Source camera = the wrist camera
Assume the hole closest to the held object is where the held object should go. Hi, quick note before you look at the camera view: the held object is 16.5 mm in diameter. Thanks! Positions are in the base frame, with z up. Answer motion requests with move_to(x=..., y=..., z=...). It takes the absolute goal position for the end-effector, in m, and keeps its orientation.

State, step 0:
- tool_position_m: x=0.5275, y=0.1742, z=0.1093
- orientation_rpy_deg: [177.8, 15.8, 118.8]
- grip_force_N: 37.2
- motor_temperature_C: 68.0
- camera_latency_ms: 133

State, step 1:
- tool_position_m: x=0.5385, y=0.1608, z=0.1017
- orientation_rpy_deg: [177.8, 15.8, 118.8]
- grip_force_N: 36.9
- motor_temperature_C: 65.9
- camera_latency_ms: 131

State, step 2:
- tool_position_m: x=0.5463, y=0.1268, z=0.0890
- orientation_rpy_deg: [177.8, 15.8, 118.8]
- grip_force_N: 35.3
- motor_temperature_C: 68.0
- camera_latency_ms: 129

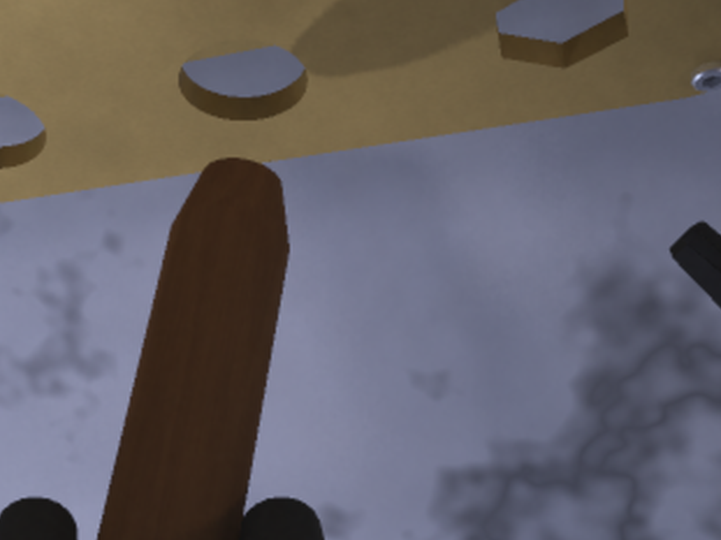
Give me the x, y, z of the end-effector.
x=0.5463, y=0.1268, z=0.0890
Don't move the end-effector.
move_to(x=0.5463, y=0.1268, z=0.0890)
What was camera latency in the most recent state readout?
129 ms
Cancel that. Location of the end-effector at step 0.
x=0.5275, y=0.1742, z=0.1093
